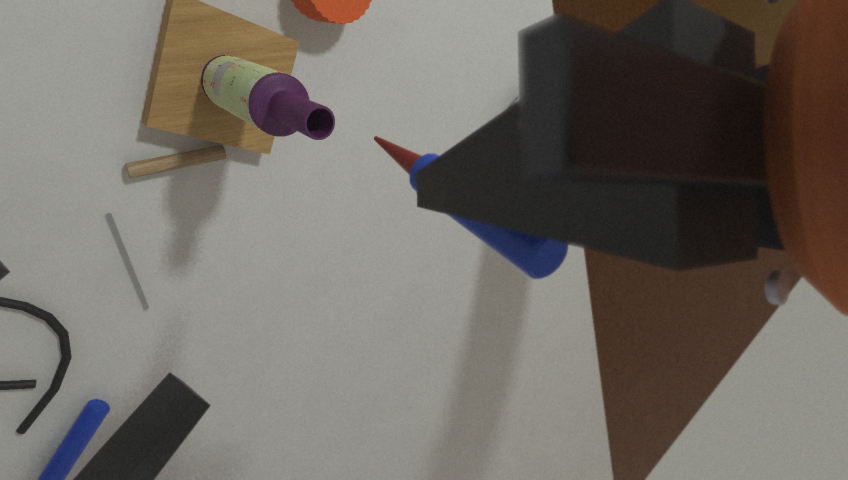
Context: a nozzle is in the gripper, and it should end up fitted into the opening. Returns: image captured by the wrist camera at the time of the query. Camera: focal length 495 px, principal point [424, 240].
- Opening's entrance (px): [320, 123]
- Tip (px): [375, 138]
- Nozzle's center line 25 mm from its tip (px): [407, 160]
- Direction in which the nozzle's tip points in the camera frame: [-0.53, -0.46, 0.71]
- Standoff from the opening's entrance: 35.0 mm
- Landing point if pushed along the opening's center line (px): [333, 120]

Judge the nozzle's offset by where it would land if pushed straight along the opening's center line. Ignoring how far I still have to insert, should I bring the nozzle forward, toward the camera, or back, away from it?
I should bring it forward.

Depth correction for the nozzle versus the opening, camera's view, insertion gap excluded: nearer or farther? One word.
nearer

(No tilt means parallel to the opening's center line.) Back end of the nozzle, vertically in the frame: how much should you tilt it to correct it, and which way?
6.3°, up

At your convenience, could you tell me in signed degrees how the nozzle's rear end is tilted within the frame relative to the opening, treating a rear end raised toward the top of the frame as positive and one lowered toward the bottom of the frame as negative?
-6.3°

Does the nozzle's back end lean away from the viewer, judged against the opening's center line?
No

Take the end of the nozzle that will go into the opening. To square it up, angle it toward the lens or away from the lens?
Toward the lens
